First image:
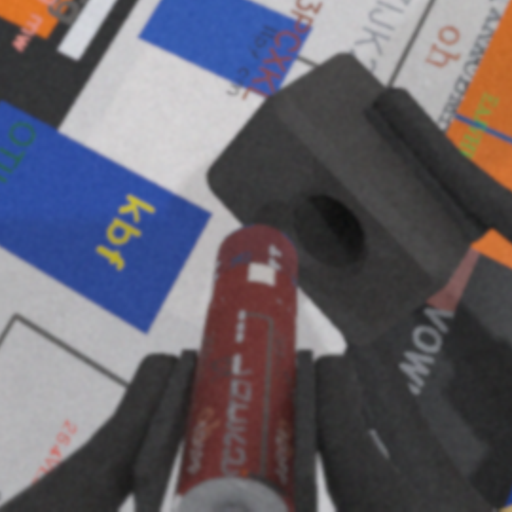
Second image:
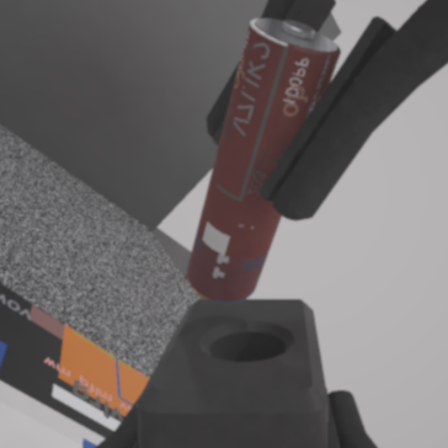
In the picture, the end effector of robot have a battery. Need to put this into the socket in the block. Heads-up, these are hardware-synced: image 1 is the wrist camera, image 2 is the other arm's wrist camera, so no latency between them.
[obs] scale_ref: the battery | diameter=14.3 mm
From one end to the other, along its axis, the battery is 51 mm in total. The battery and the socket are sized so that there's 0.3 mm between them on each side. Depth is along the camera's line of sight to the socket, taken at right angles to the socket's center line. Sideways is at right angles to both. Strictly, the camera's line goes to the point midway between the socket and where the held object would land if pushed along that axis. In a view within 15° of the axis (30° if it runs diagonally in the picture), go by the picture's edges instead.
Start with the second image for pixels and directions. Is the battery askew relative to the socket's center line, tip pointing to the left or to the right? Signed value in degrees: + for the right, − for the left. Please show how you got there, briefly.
Tip at [221, 277]
50 mm back along its center line: [296, 34]
If it were straight, that would be at [217, 19]
The difference has a component of 72.6 px to the right
At about 5.94 px/mm, that's 72.6 / 5.94 = 12.2 mm
Its back end leans asin(12.2 / 50) = 14° that way, so its tip points to the left
=> -14
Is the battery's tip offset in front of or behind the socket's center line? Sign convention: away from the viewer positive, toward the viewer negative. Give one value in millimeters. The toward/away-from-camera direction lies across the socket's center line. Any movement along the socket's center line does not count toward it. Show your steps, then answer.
The second image: tip at [221, 277], socket at [247, 339]
The first image: tip at [257, 258], socket at [323, 235]
Let g be the gap along the axis, d the offset away from the second image's camera, and s the offset to the right in the second image
s ≈ -4.9 mm
In the second image it looks 12.1 mm out along the axis: 0.91 g + 0.41 d + 0.01 s = 12.1
In the first image it looks -5.5 mm across the axis (right is positive): -1.0 d - 0.07 s = -5.5
Solving: g = 10.7 mm, d = 5.8 mm
=> 5.8
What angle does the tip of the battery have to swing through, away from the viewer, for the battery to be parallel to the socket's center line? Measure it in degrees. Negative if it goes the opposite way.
-26
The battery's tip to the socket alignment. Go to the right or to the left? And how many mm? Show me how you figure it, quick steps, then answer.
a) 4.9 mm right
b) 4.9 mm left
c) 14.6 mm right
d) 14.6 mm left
Tip at [221, 277], socket at [247, 339]
Gap along the axis ≈ 10.7 mm
Pushed straight in, it lands at [222, 328]
Its miss has a component of 24.6 px to the left
Scale that way ≈ 5.07 px/mm
Offset = 24.6 / 5.07 = 4.9 mm
=> a
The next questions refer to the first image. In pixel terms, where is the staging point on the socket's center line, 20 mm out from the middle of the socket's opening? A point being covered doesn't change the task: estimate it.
[265, 295]
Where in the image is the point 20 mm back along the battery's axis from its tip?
[249, 336]
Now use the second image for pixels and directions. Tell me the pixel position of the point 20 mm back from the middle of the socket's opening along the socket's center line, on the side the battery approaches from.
[246, 237]
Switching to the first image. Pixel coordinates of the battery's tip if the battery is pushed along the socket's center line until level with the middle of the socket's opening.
[287, 229]
